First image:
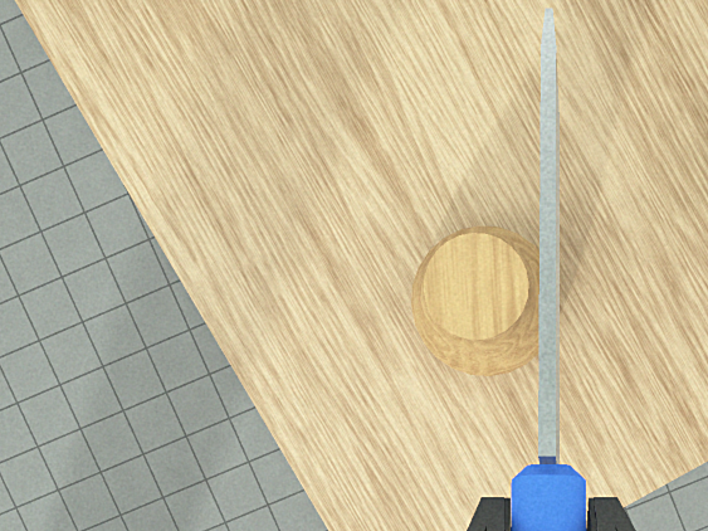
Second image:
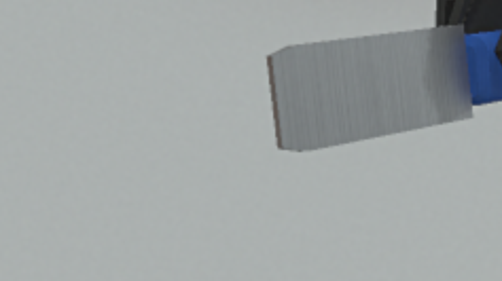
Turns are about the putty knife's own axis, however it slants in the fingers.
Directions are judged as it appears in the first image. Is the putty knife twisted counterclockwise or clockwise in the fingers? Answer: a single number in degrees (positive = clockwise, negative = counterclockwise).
-4

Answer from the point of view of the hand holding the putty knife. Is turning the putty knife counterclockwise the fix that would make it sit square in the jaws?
no

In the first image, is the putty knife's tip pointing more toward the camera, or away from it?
away

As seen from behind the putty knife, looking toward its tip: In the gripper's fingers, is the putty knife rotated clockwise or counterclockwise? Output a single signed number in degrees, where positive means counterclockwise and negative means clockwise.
4

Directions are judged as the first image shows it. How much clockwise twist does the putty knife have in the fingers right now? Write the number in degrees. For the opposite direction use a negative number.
-4
